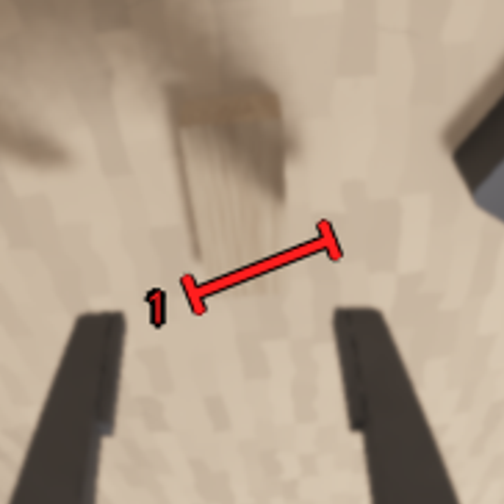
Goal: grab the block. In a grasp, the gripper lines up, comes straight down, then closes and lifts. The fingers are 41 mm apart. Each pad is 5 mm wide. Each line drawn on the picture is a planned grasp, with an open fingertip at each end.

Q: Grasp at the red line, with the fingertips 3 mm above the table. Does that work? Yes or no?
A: No
